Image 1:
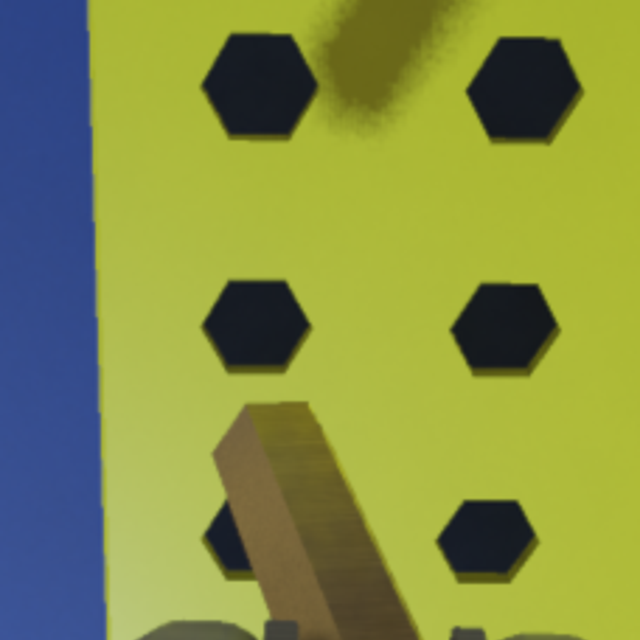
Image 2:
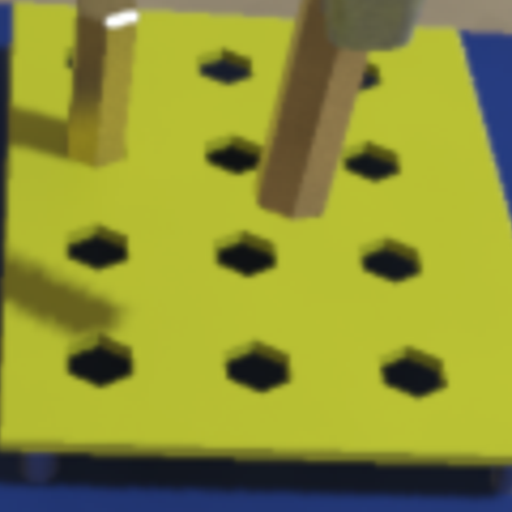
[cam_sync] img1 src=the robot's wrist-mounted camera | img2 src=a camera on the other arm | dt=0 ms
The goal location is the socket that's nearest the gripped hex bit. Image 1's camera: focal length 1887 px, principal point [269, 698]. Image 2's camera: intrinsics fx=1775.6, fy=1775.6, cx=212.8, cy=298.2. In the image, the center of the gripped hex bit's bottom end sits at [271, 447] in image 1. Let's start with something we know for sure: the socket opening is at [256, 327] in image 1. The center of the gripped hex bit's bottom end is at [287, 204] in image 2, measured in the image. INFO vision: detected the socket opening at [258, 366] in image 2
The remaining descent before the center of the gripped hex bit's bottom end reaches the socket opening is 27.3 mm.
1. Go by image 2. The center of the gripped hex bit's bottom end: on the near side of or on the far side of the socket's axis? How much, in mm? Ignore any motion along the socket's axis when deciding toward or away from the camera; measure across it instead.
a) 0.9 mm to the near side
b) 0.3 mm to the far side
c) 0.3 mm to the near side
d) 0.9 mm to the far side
d
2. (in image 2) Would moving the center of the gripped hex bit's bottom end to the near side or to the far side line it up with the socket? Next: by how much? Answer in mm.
near side, 0.9 mm
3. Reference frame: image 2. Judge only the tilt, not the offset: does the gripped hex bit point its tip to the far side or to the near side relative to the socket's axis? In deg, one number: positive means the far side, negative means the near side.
-12
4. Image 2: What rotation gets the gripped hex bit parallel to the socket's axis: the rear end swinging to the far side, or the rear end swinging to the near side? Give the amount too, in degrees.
near side, 12 deg
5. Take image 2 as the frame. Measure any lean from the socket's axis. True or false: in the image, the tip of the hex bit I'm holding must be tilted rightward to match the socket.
True
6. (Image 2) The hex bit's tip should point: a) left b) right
b
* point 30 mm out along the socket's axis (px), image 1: [260, 460]
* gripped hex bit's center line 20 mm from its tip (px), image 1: [330, 588]
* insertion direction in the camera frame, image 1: [-0.01, -0.50, 0.86]
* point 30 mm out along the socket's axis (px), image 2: [290, 192]
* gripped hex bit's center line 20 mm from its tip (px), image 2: [326, 56]
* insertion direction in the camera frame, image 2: [-0.11, 0.73, 0.68]
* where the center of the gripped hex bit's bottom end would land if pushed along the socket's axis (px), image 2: [257, 361]
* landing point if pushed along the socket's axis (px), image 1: [266, 328]
